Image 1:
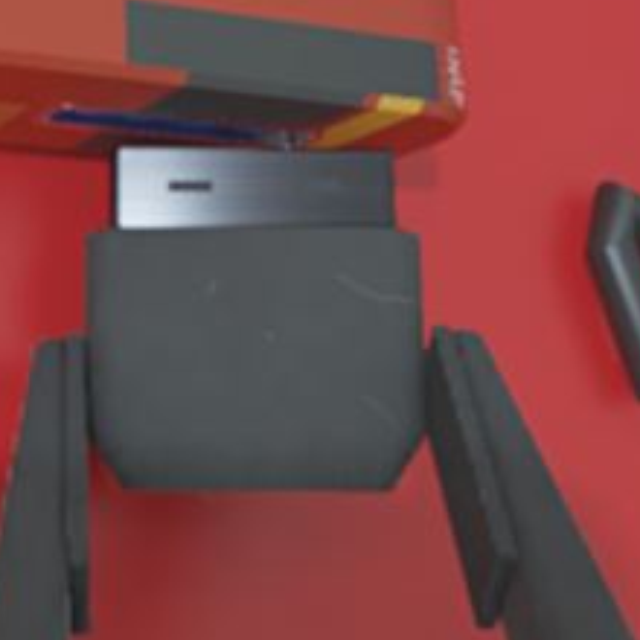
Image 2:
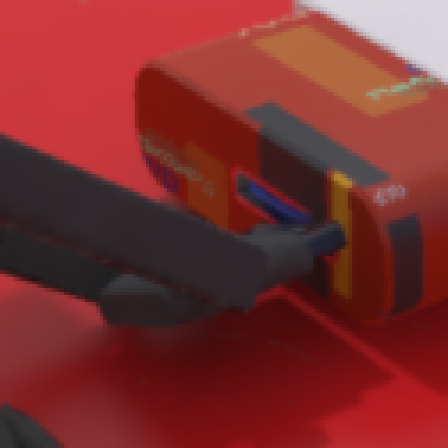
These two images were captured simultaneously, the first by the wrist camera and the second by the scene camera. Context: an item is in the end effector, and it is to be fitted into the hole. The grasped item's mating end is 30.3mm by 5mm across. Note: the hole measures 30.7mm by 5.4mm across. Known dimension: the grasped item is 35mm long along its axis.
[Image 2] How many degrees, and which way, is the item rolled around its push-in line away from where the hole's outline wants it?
26° counterclockwise.

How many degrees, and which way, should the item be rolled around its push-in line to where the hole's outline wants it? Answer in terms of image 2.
26° clockwise.

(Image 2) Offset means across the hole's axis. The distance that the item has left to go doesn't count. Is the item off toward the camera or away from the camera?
toward the camera

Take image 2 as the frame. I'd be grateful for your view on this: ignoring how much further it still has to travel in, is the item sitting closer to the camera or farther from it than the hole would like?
closer

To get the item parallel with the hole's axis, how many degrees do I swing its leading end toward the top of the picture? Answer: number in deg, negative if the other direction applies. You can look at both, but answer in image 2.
-3

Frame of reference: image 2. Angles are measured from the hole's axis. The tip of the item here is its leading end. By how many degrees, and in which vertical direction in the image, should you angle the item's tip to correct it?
3° down

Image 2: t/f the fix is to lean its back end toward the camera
true

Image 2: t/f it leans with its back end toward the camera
false
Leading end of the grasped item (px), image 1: (249, 152)
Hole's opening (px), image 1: (183, 128)
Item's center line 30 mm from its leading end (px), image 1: (255, 436)
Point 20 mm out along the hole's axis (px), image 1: (191, 317)
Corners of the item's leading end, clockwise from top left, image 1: (109, 148), (396, 148), (386, 156), (108, 156)
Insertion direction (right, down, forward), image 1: [-0.02, -0.97, 0.24]
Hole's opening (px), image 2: (284, 213)
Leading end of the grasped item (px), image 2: (302, 235)
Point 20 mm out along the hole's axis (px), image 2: (190, 247)
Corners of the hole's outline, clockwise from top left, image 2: (235, 169), (334, 233), (335, 260), (236, 194)
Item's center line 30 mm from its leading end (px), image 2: (160, 298)
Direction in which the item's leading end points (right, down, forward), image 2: [0.73, -0.37, 0.57]
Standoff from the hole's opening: 1.9 mm
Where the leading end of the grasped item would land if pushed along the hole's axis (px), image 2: (311, 231)
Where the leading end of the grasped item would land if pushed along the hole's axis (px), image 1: (248, 135)

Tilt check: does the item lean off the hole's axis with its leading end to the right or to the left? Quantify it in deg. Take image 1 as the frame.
Right, 2 deg

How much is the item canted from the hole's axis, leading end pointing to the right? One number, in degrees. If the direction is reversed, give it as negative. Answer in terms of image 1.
2
